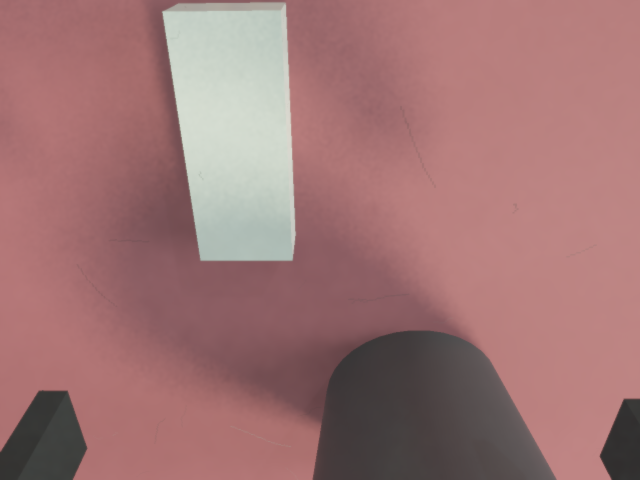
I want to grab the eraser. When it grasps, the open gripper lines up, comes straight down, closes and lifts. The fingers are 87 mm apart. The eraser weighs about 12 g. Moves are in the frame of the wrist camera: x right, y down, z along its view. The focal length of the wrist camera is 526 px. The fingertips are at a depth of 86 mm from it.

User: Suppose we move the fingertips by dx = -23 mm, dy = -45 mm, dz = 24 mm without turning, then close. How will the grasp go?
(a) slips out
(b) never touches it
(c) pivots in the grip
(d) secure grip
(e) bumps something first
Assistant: b
